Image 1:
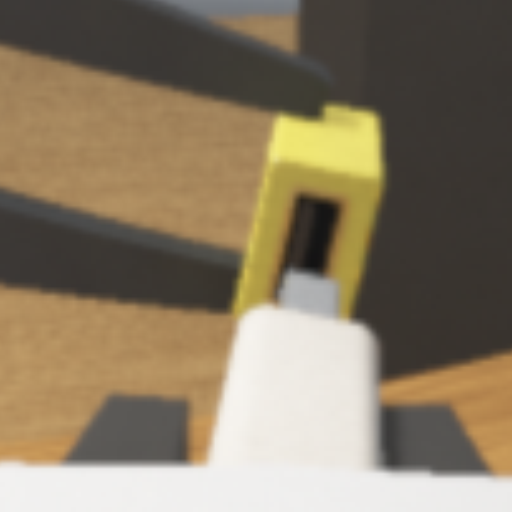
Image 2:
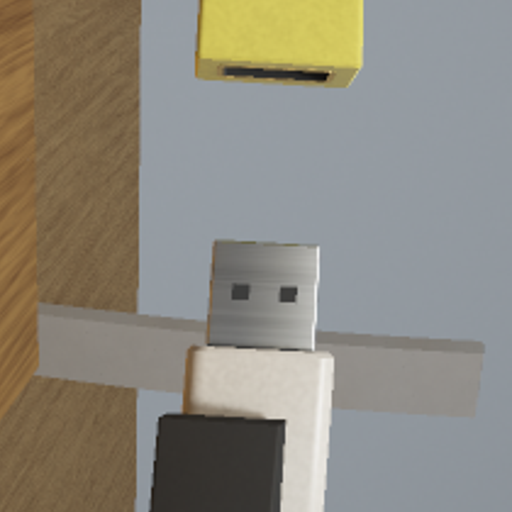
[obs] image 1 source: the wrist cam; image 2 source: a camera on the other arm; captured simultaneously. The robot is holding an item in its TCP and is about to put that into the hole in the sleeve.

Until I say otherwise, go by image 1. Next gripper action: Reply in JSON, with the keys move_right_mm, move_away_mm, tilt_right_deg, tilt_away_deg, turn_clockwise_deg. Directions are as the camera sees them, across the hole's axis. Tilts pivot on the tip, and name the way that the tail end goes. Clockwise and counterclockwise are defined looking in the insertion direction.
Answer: {"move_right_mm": 0.1, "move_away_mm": 0.0, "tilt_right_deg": 0, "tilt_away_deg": 0, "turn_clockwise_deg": 0}

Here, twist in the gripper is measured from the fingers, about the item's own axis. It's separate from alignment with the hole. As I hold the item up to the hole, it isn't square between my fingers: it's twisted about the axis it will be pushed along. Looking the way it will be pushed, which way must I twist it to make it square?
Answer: Counterclockwise
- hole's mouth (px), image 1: [307, 251]
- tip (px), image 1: [298, 337]
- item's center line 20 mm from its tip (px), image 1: [285, 458]
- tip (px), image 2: [266, 244]
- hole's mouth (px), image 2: [275, 74]
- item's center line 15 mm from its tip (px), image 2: [257, 375]
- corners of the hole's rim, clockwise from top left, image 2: [223, 66], [330, 72], [325, 81], [222, 75]
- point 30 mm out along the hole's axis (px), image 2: [260, 332]
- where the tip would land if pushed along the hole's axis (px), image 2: [275, 73]
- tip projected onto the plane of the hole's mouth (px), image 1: [306, 251]

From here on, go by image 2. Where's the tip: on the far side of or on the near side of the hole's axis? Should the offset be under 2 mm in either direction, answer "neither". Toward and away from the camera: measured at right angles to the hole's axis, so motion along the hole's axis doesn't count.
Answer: neither
